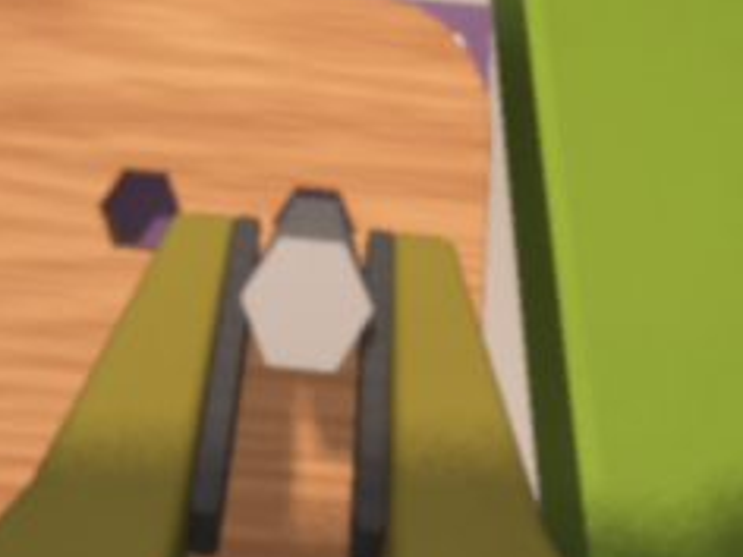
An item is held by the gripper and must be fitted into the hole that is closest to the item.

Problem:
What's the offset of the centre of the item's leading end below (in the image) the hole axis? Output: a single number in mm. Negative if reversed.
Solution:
0.0
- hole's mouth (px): (314, 228)
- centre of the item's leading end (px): (313, 238)
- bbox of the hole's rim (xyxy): [275, 187, 353, 269]
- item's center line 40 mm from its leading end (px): (307, 292)

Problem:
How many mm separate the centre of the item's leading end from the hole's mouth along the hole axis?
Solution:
Unclear when looking along the axis: about 4 to 19 mm. A look from the side would settle it.
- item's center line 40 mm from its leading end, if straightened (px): (308, 294)
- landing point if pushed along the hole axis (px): (314, 228)
